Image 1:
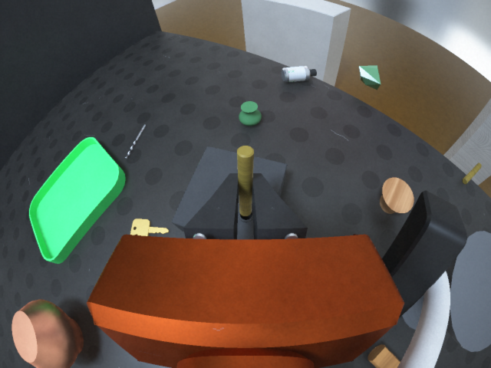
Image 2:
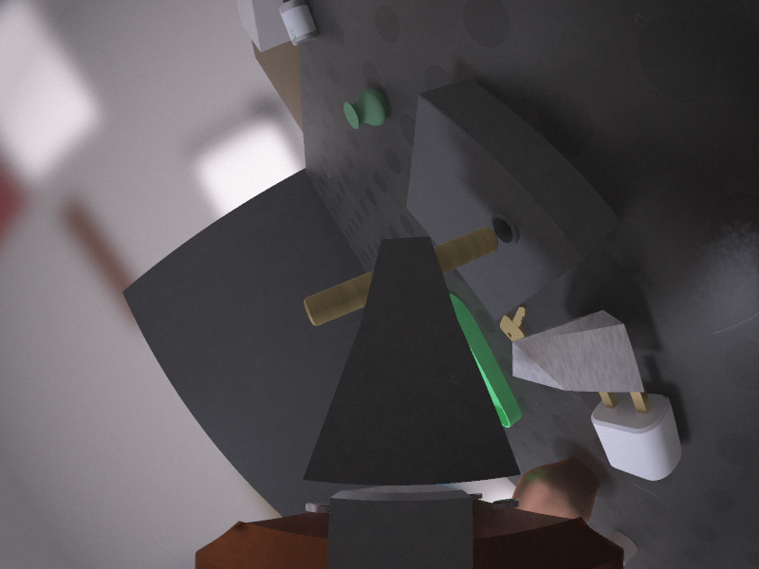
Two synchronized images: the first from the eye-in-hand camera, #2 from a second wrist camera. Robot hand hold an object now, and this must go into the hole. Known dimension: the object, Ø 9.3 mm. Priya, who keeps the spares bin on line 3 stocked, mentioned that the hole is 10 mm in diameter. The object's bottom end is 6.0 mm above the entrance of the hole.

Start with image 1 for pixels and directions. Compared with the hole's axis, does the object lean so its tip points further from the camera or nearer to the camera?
nearer
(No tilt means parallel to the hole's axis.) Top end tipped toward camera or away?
away
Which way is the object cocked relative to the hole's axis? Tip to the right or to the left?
left
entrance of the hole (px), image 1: (246, 214)
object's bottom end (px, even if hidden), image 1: (245, 211)
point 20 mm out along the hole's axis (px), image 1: (243, 204)
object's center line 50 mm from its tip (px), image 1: (245, 170)
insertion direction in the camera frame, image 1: [0.08, 0.46, 0.88]
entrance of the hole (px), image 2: (502, 230)
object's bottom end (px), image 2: (491, 238)
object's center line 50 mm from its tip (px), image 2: (358, 292)
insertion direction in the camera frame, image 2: [0.83, -0.52, 0.17]
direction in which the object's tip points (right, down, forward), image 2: [0.92, -0.37, 0.15]
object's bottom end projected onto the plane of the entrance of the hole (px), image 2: (502, 231)
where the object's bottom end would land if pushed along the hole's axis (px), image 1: (246, 214)
